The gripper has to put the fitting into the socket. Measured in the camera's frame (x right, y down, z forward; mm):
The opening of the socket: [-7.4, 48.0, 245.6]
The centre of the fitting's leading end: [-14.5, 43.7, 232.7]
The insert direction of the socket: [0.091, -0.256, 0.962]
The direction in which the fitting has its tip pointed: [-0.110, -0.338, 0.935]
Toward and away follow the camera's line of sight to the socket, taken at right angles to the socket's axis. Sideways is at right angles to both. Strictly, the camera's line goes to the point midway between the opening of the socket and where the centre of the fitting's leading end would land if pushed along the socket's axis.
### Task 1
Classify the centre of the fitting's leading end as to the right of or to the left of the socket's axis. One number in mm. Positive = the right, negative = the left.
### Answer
-8
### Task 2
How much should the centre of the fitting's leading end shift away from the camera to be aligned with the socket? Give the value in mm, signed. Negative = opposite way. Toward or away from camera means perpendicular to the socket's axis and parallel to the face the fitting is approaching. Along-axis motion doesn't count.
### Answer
5
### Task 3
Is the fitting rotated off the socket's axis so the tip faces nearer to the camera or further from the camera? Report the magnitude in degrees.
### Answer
Nearer, 2°
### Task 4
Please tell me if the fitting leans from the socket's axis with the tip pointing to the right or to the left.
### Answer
Left
